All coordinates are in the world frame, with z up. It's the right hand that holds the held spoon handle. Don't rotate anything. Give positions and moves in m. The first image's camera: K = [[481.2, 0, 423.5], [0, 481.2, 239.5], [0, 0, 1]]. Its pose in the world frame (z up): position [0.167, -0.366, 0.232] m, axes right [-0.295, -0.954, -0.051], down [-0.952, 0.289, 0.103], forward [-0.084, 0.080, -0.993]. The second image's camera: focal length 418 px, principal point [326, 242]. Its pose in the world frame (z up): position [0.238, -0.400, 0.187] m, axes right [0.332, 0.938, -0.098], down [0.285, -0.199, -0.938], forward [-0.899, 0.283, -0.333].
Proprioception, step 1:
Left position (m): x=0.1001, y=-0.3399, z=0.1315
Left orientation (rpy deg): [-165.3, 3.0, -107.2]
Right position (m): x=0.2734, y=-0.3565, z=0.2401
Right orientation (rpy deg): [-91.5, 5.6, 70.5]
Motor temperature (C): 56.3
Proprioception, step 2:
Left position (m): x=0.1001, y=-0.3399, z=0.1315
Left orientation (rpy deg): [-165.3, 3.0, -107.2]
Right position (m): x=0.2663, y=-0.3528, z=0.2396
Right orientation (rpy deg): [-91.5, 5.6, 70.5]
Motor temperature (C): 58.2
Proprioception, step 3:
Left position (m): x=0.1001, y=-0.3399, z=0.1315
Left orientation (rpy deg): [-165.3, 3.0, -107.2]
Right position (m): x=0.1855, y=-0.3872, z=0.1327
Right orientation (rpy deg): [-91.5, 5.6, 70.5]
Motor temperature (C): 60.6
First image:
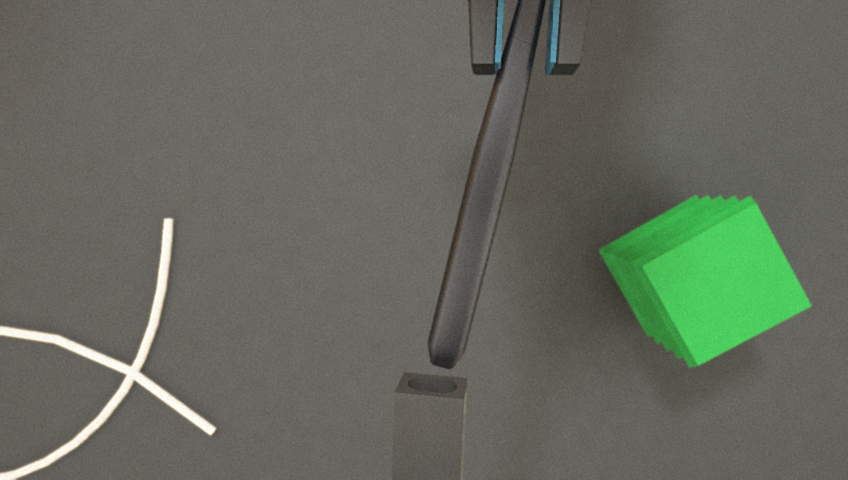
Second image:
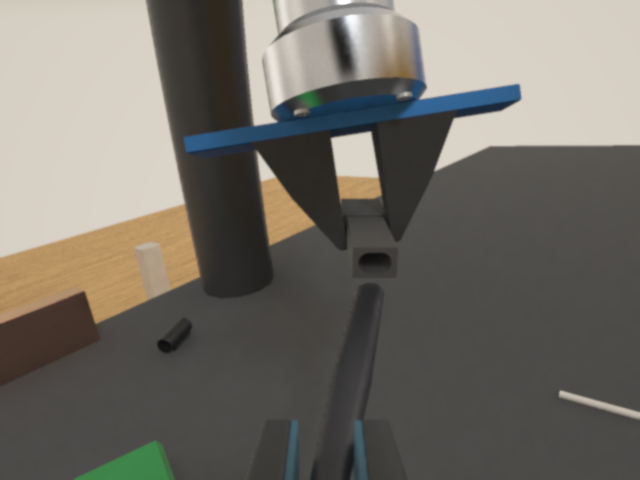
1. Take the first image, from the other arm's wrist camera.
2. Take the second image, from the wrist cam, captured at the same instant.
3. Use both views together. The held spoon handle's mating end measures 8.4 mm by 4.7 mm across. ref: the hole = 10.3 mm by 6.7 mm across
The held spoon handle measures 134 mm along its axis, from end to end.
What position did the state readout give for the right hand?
x=0.1855, y=-0.3872, z=0.1327

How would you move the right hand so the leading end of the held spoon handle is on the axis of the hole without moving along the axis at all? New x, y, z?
x=0.1859, y=-0.3855, z=0.1399

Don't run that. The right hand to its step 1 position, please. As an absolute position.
x=0.2734, y=-0.3565, z=0.2401

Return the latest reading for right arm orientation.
[-91.5, 5.6, 70.5]
